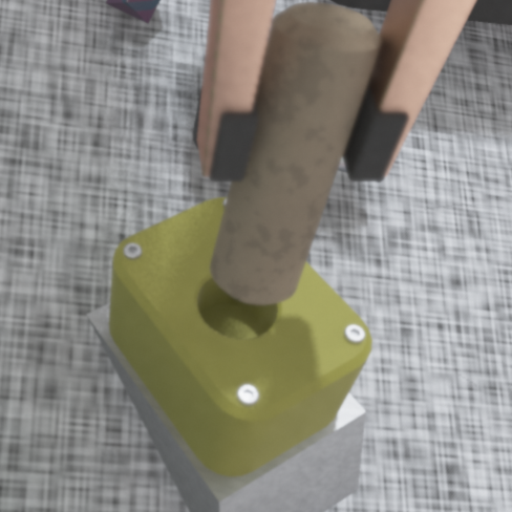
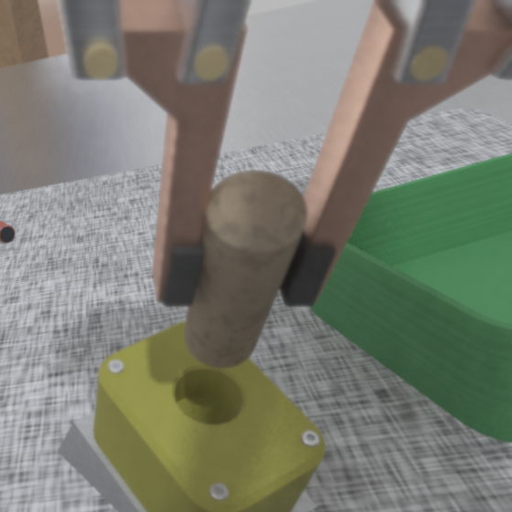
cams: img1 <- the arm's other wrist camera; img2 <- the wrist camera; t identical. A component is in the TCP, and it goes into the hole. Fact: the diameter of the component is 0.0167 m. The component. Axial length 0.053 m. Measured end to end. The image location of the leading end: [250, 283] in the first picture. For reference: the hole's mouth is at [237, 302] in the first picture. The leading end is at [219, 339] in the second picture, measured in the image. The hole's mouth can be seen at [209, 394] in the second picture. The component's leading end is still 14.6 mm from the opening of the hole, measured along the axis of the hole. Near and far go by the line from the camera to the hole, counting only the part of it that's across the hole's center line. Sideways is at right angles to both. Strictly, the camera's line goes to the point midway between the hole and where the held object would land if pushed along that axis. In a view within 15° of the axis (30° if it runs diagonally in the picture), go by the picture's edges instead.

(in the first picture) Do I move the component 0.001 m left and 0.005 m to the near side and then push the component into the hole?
No. That move goes the wrong way. Swing the component's tail end 16 degrees to the near side, pivoting on its leading end. Move the component 0.001 m left and 0.005 m to the far side. Then slide it straight in.
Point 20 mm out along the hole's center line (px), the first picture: [254, 243]
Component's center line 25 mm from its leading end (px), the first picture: [284, 172]
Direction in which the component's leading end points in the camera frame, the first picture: [-0.10, 0.81, 0.58]
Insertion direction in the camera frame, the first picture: [0.00, 0.64, 0.77]
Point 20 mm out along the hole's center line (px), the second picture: [225, 341]
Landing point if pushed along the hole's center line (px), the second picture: [207, 376]
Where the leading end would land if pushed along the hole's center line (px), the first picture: [238, 324]
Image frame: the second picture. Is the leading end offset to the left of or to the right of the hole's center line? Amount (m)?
0.002 m left
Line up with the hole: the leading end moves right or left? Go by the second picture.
Right
